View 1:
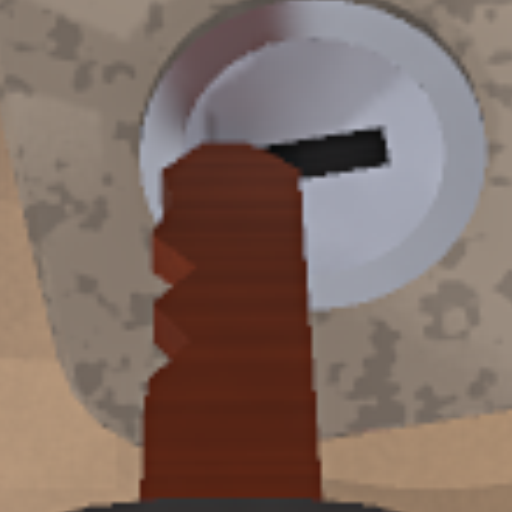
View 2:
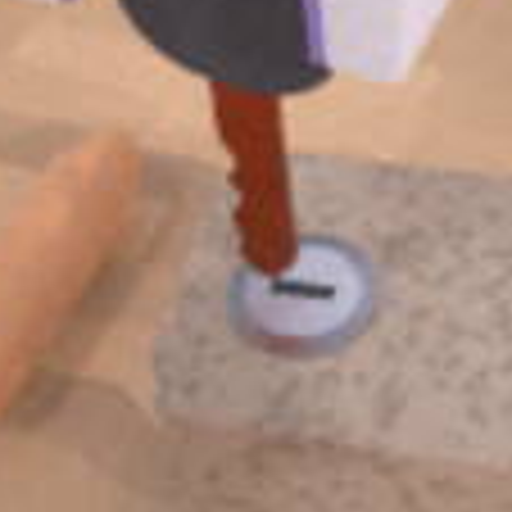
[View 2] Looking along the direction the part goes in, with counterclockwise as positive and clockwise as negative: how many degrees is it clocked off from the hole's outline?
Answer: -10°

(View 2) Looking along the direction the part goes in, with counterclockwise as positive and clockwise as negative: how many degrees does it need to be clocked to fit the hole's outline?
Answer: 10°

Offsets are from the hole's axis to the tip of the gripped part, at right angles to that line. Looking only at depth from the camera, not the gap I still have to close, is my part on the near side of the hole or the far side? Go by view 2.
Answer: It's on the far side.

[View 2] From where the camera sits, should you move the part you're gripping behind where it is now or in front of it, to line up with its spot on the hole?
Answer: In front

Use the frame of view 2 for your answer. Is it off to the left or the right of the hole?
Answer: left

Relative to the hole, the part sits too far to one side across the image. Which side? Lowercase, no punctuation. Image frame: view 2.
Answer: left
